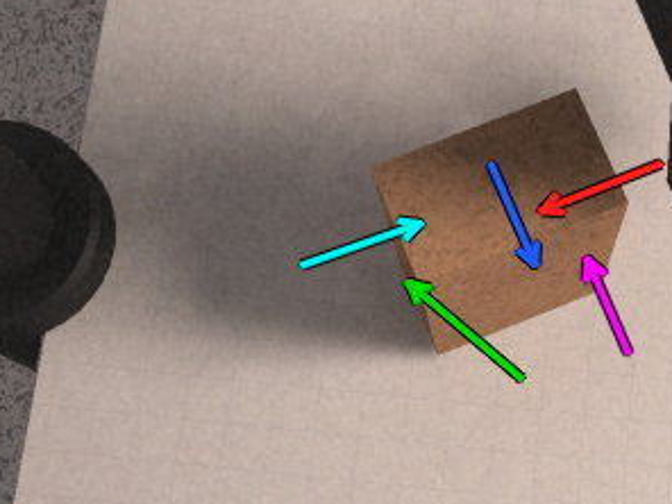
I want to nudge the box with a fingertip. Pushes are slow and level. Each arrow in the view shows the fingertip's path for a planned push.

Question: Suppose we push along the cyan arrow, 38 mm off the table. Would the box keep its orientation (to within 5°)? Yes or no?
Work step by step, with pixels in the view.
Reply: The push goes from [303, 265] to [420, 223].
In the view, it goes mostly right.
The center of mass is at [499, 236]. Projected to the push's height, it's at [499, 246].
The push's line passes above the center of mass.
Pushing right, above the center of mass, turns it clockwise.
Answer: No
